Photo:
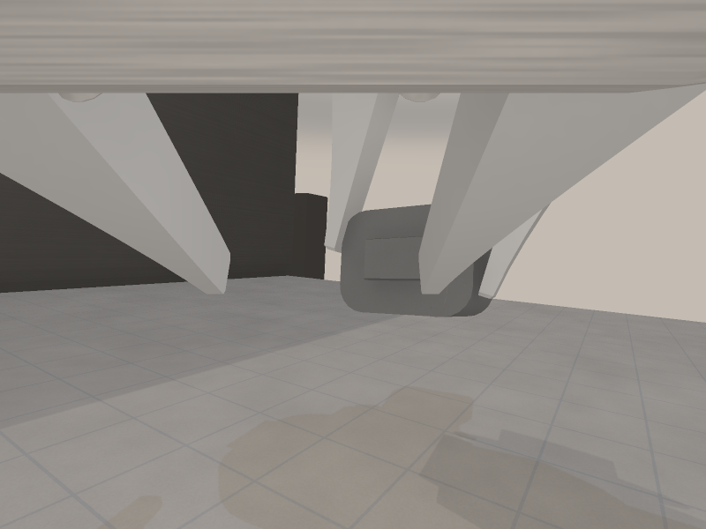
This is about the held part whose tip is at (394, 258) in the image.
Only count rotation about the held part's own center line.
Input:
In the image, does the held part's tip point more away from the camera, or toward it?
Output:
Toward
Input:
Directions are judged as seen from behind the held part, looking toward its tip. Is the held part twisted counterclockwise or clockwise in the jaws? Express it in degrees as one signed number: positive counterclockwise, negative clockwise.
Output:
-16
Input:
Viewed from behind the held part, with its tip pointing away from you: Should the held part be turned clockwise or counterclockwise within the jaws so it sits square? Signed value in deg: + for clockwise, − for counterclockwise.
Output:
-16
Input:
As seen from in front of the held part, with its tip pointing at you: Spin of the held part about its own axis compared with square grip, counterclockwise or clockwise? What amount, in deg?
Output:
Counterclockwise, 16°
